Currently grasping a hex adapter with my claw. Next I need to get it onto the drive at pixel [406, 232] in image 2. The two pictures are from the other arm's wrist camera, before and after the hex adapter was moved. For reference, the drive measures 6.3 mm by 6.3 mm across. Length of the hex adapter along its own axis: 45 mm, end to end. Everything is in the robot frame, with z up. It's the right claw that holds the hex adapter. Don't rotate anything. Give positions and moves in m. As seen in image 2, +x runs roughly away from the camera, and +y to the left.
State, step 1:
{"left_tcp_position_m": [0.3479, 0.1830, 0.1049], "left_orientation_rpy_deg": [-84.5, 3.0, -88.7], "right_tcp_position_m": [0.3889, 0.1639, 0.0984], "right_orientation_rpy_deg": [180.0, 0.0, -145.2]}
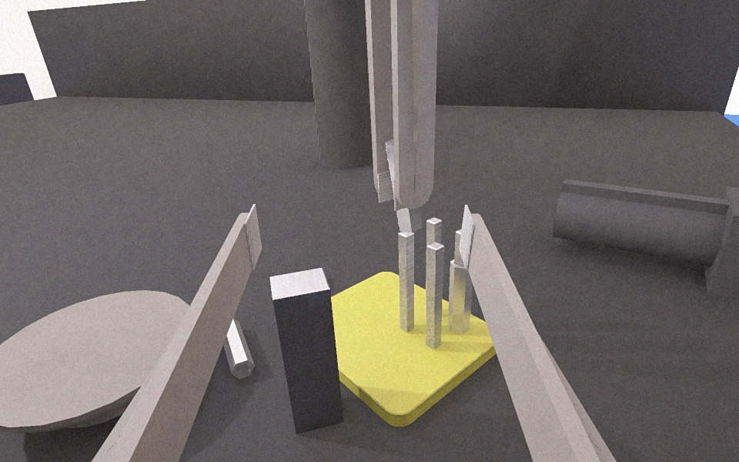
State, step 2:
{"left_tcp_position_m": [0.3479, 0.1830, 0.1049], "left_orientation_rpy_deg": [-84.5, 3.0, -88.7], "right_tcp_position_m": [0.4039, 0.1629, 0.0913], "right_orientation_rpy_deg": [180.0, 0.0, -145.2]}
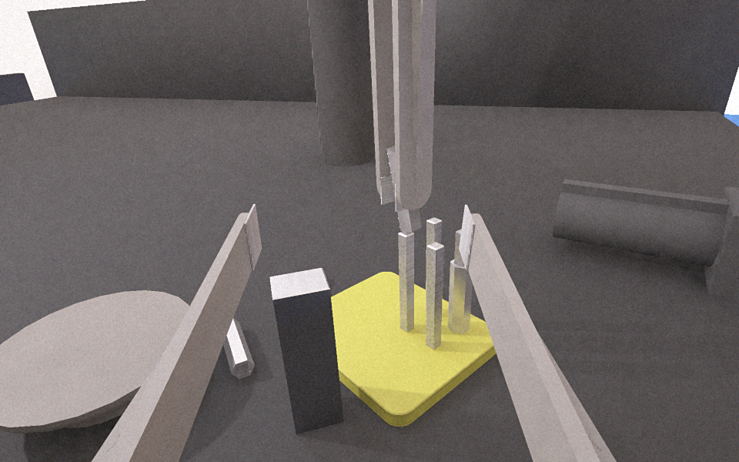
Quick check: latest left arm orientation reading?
[-84.5, 3.0, -88.7]

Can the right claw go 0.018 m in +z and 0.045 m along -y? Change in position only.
[0.0000, -0.0450, 0.0180]

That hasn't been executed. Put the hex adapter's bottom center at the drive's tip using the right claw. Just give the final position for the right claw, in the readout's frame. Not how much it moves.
[0.4013, 0.1653, 0.0889]
